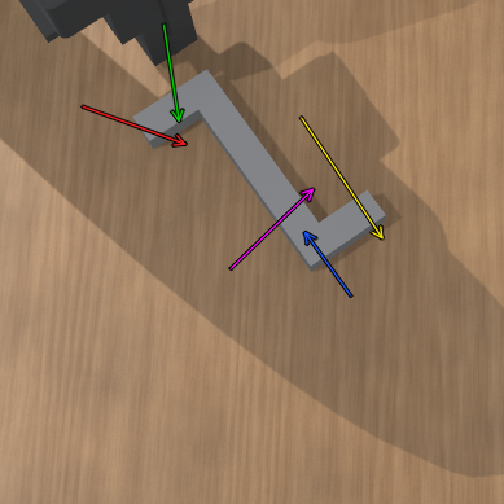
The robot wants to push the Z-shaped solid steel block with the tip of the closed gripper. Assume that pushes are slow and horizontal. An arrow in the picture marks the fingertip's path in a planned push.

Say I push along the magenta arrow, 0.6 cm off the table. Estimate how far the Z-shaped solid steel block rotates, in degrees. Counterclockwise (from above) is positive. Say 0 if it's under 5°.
31
